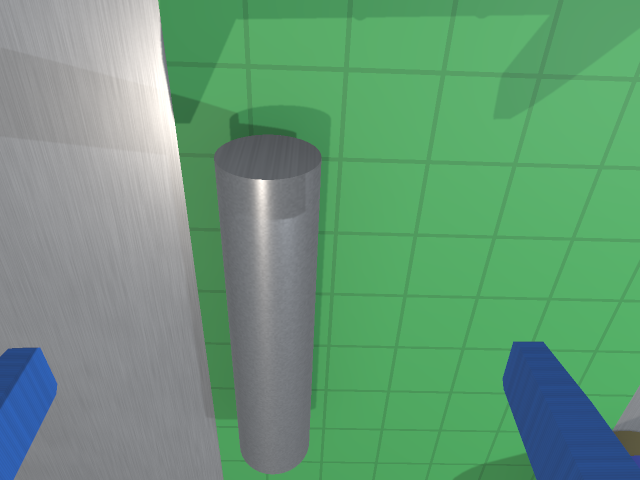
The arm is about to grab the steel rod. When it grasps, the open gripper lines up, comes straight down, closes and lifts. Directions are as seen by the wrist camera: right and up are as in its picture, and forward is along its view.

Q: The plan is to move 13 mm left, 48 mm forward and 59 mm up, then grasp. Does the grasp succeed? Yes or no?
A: No

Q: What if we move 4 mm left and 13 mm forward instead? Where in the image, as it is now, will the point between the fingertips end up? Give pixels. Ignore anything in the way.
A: (264, 350)

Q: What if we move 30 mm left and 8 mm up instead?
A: (141, 328)

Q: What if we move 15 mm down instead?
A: (278, 429)

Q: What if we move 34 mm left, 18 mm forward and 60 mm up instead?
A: (150, 115)

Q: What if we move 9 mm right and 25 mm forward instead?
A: (319, 340)

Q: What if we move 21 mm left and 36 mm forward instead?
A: (218, 332)

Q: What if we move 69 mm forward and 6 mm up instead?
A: (294, 299)
